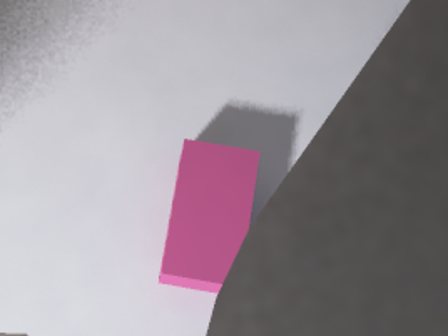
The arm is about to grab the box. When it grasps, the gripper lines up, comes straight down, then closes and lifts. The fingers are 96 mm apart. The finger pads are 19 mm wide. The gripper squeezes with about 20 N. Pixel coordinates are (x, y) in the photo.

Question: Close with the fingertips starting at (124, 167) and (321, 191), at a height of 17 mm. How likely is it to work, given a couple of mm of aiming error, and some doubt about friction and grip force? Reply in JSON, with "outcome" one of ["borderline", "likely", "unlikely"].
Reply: {"outcome": "borderline"}
